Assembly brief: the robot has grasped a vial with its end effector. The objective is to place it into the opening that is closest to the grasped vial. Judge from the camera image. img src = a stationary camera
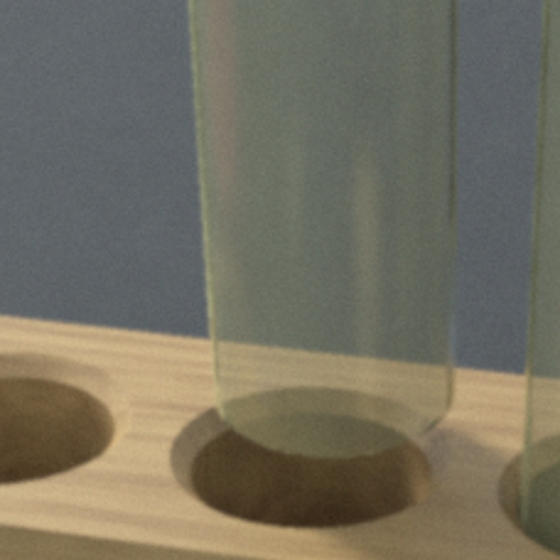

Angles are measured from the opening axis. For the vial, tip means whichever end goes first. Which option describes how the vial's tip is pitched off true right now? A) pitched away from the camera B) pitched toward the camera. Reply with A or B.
A

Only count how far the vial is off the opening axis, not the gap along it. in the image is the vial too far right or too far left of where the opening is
too far right
